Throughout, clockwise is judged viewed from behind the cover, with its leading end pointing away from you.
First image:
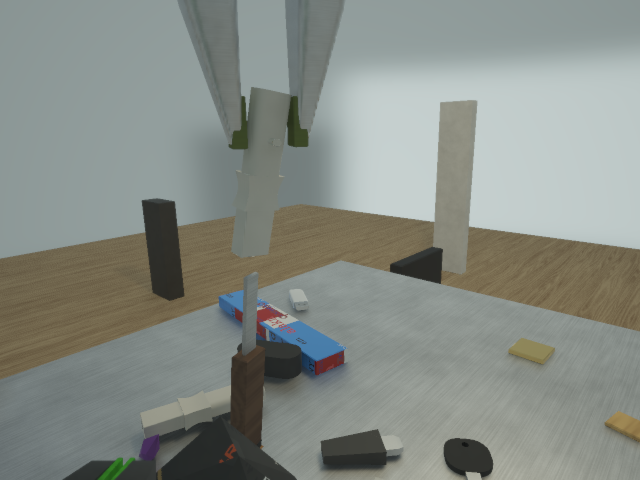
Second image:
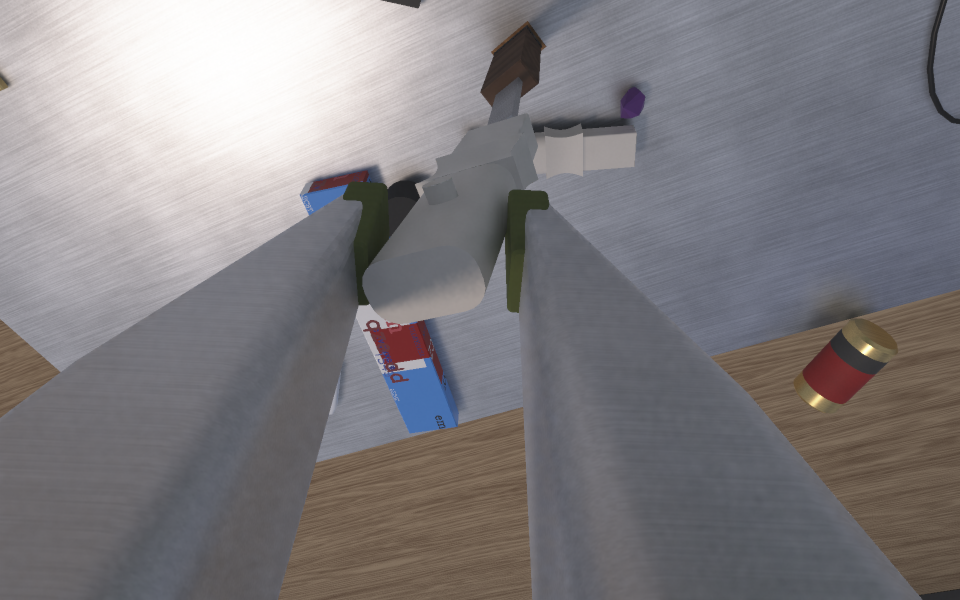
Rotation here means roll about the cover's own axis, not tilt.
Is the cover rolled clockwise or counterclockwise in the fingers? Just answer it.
counterclockwise
